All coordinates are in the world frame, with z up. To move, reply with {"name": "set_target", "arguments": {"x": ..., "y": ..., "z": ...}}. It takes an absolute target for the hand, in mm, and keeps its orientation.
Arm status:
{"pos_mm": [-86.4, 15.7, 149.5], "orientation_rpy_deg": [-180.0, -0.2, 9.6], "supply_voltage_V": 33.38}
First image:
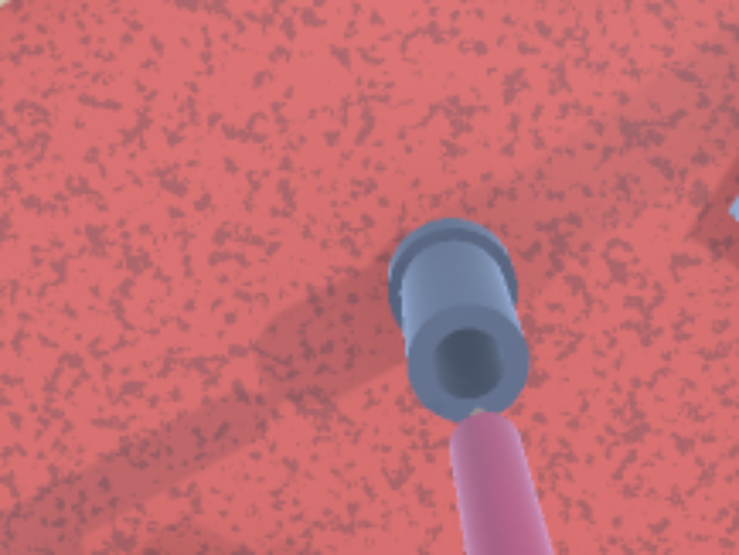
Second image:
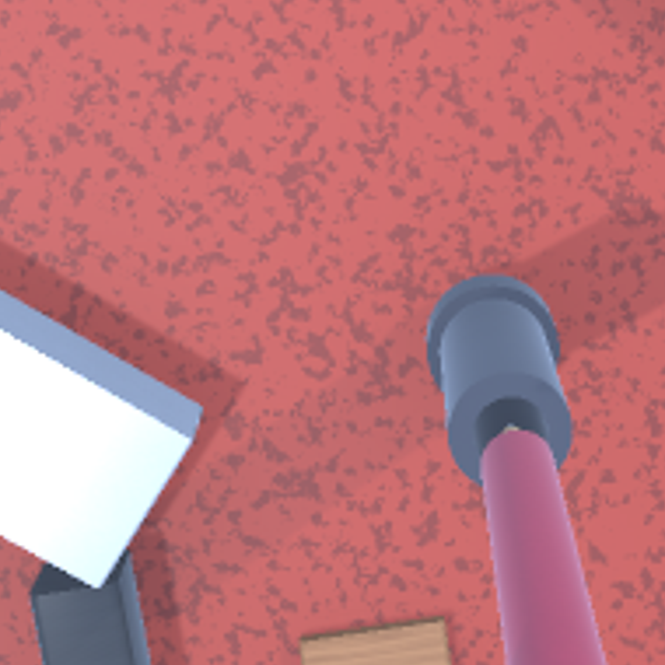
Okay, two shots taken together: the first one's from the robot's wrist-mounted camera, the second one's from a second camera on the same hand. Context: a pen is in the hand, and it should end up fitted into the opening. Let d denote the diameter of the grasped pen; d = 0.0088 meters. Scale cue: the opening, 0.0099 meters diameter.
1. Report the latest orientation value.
[-180.0, -0.2, 9.6]

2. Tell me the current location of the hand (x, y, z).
[-86.4, 15.7, 149.5]
